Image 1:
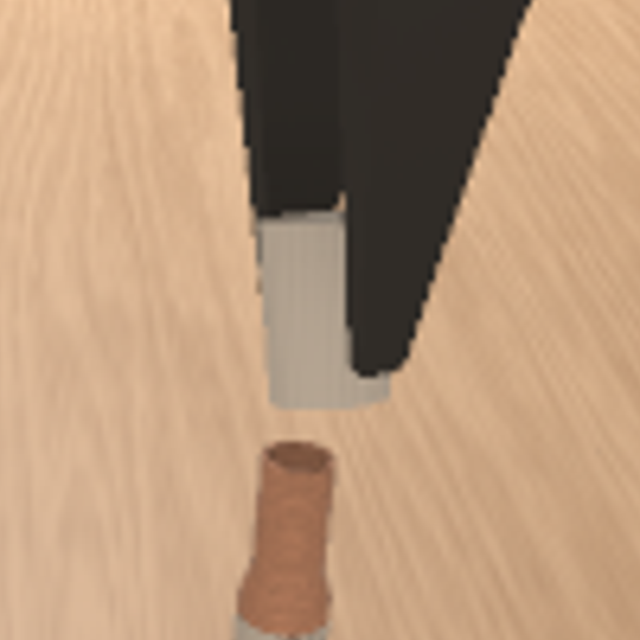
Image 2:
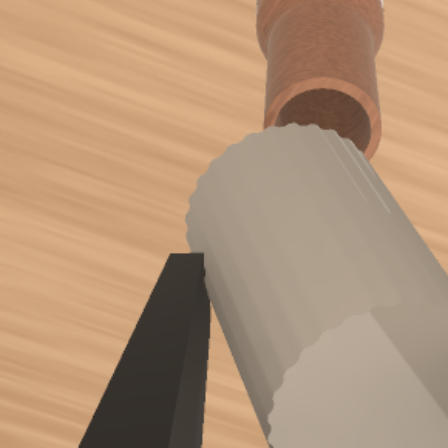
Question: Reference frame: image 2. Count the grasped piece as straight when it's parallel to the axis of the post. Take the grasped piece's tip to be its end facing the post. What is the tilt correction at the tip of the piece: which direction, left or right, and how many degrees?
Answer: Right, 17°
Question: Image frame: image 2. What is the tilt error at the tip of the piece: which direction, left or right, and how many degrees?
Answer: Left, 17°
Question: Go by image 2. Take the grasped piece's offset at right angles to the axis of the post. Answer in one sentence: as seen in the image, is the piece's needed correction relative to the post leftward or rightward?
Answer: Its needed correction is rightward.
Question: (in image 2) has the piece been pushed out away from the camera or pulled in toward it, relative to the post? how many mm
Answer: pushed out away from the camera, 1.9 mm
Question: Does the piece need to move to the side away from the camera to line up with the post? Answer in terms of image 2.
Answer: No
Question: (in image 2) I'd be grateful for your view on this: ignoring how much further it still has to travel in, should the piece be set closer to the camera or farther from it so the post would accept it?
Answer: closer
